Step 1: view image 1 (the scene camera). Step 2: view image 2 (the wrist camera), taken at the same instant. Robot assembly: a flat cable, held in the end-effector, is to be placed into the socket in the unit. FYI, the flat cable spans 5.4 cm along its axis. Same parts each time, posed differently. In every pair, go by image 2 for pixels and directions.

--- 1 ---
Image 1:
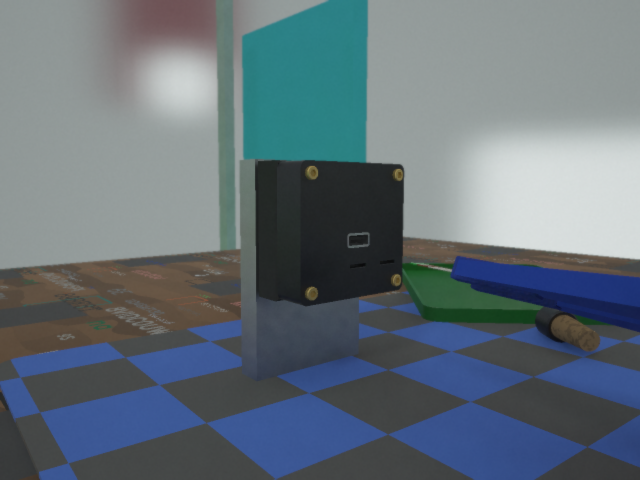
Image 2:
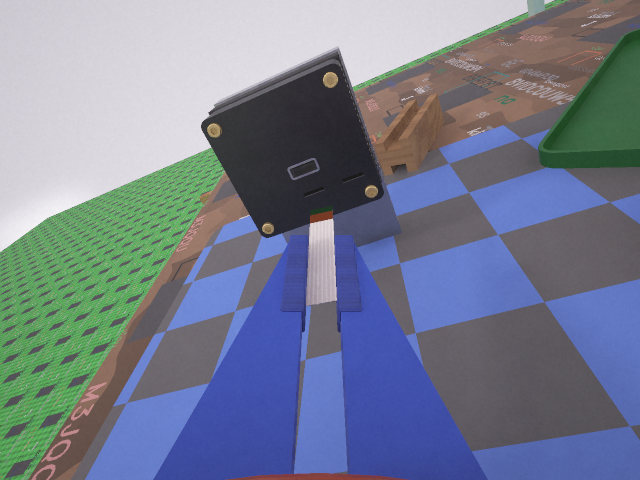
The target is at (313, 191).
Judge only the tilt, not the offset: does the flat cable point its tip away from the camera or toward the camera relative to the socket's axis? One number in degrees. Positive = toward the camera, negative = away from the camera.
+2.4
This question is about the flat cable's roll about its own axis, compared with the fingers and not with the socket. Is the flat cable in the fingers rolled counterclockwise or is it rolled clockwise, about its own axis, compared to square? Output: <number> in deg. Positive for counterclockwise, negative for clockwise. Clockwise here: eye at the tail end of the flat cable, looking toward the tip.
+14.3
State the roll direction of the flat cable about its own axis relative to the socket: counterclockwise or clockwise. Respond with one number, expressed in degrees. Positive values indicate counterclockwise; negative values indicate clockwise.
-8.1
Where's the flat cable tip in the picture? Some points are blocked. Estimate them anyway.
(321, 208)

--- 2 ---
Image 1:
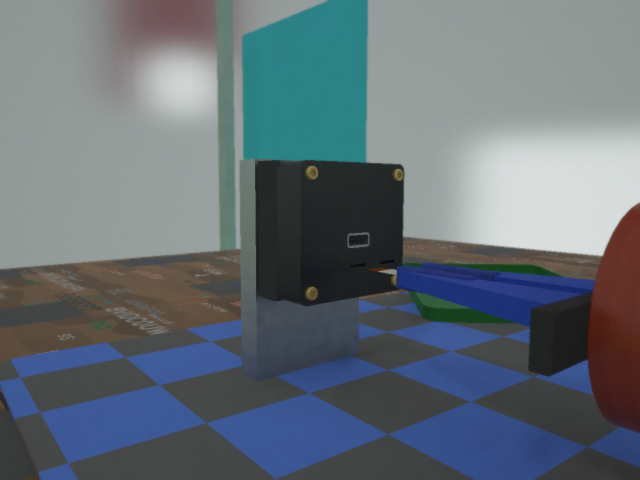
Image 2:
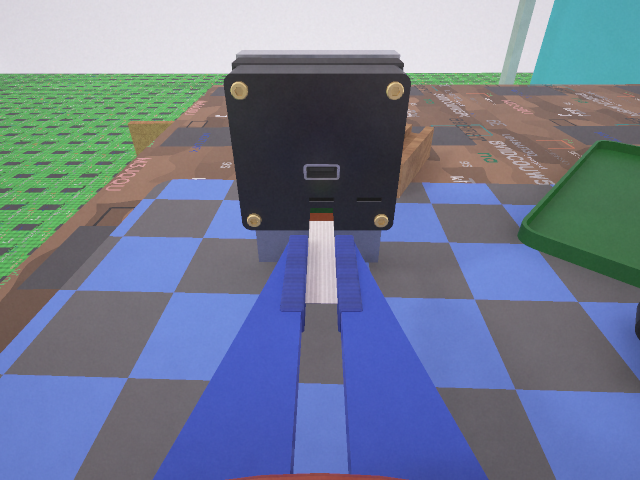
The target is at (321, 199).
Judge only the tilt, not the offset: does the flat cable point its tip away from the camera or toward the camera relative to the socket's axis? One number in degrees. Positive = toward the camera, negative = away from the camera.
0.0
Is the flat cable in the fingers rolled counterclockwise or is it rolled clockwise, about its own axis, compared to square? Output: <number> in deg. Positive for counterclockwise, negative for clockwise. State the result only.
0.0
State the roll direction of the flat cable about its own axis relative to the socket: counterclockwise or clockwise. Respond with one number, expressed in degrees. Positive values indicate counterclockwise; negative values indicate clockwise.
0.0
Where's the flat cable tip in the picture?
(321, 208)

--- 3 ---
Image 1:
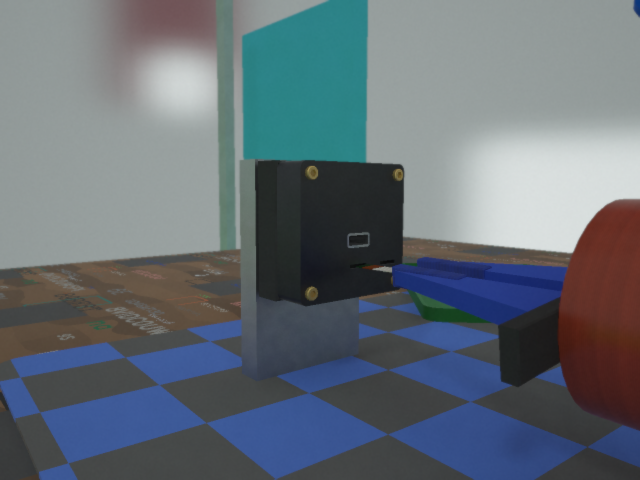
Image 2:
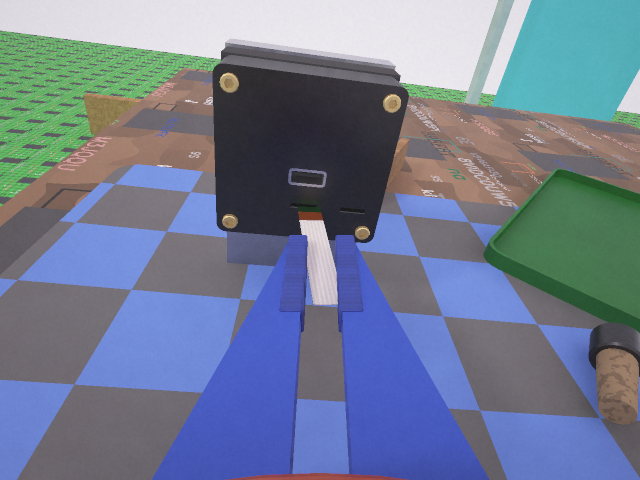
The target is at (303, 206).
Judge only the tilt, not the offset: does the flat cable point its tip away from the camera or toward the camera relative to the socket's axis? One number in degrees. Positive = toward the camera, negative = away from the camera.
+1.0
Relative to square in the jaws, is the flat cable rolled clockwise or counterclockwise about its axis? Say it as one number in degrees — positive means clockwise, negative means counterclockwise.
+6.6
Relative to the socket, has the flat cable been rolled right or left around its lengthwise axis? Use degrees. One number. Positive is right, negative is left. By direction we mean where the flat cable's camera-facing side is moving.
-0.9
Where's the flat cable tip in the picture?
(308, 207)
